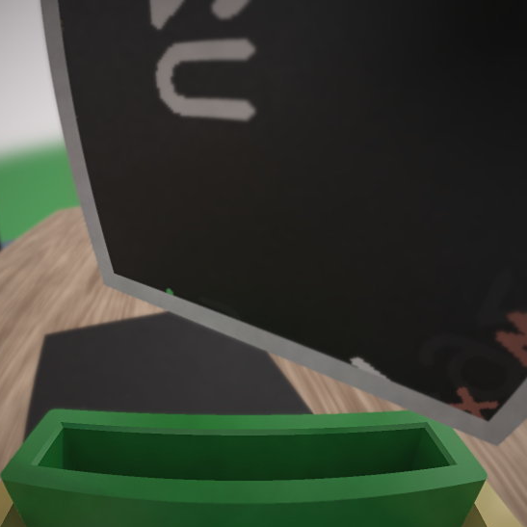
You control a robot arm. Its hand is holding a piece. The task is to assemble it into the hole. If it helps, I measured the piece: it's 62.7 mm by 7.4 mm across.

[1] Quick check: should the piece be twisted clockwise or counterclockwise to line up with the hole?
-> counterclockwise
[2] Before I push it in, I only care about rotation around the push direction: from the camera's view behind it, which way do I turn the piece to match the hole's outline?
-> Counterclockwise
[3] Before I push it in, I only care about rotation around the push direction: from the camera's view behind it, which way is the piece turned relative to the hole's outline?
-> Clockwise
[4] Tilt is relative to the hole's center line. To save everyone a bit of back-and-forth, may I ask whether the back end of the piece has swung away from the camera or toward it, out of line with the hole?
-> Toward
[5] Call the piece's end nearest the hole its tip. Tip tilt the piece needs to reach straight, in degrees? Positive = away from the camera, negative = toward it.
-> -26°
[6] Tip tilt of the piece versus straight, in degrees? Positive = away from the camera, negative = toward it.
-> +26°
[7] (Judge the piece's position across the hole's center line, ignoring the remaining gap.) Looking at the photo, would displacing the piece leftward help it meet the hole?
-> Yes
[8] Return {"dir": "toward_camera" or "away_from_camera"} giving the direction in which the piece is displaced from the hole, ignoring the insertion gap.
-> {"dir": "away_from_camera"}
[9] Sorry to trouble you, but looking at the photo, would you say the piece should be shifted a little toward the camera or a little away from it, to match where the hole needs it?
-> toward
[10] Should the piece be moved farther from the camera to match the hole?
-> No
